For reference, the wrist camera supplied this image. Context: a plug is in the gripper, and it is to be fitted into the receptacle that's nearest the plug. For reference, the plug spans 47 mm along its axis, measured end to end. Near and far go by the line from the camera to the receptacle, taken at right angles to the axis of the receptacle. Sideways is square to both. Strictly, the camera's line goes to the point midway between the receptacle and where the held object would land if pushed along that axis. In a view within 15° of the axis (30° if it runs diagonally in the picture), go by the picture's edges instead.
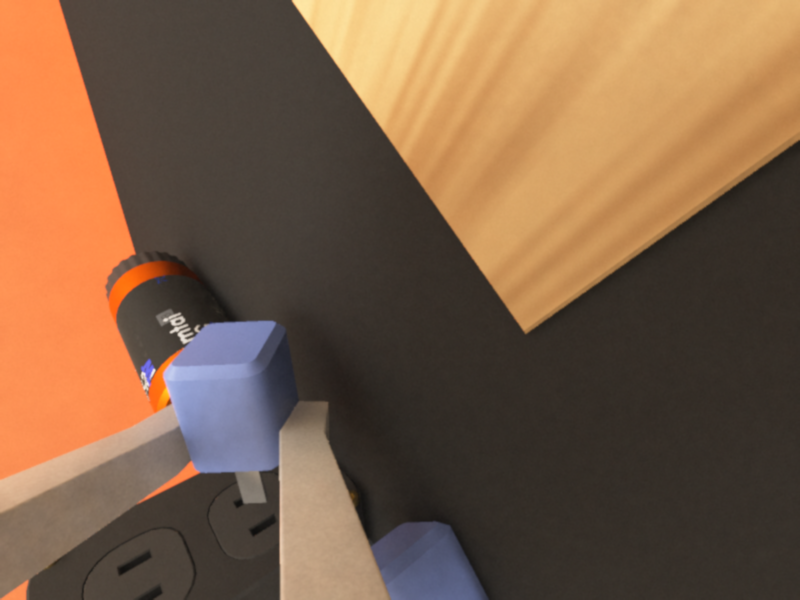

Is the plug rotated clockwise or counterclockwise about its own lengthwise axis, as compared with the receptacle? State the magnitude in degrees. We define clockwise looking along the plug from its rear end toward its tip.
clockwise, 39.6°
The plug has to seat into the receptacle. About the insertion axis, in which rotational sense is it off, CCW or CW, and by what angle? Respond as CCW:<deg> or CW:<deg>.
CW:39.6
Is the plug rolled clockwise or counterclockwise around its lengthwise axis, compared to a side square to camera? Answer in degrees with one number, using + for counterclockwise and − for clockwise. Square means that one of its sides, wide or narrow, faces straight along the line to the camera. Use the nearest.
-26.4
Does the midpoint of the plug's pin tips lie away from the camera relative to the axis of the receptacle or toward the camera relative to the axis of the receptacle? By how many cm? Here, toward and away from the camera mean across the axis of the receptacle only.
toward, 0.3 cm
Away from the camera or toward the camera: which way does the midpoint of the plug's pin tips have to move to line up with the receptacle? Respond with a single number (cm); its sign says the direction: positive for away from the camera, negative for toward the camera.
0.3
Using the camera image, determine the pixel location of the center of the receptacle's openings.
[255, 510]
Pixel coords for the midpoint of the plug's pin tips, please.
[263, 483]
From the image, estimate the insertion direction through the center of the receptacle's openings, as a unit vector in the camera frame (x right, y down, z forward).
[0.05, 0.91, 0.42]
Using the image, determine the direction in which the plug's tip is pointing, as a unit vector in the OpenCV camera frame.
[0.05, 0.91, 0.42]
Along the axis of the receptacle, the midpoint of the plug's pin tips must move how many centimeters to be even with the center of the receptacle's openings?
1.2 cm
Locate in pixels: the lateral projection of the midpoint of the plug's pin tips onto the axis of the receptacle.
[247, 481]
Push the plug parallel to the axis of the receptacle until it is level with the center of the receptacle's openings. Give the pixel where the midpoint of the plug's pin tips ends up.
[270, 512]
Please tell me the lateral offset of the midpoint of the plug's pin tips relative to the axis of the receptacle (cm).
0.5 cm
